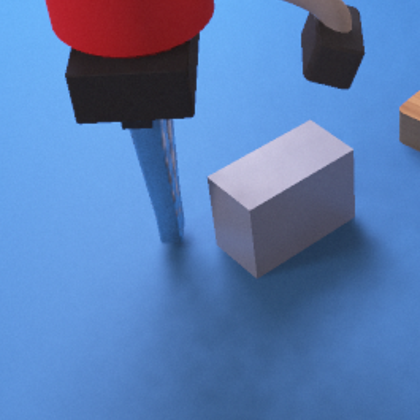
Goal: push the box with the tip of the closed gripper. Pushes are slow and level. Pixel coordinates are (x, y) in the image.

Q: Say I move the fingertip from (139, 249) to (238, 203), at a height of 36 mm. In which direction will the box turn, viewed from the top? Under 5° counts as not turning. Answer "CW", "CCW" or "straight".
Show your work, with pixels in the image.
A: In the image, it goes mostly right.
The center of mass is at (284, 197). Projected to the push's height, it's at (283, 182).
The push's line passes through the center of mass.
Pushing right, through the center of mass, slides it with almost no turn.
Answer: straight
